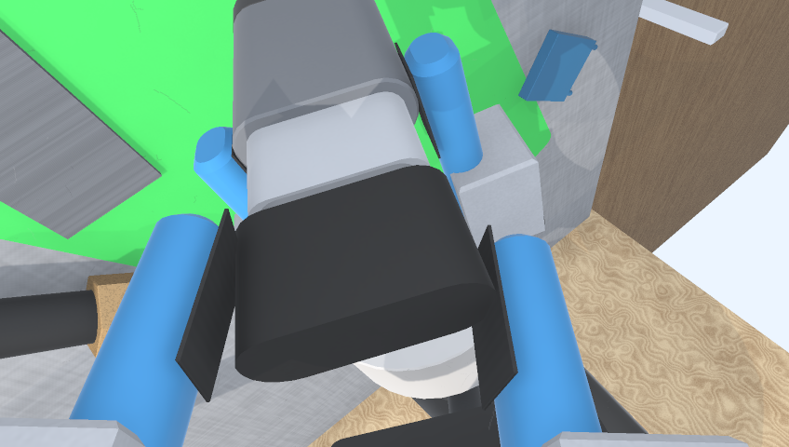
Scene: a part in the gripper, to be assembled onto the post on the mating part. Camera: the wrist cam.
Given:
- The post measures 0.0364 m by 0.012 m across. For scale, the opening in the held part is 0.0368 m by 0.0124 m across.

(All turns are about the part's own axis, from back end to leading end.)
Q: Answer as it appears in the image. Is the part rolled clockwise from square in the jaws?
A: no
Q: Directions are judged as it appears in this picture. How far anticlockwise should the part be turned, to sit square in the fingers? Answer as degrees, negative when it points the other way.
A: -17
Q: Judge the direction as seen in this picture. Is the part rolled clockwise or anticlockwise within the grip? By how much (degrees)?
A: 17° anticlockwise
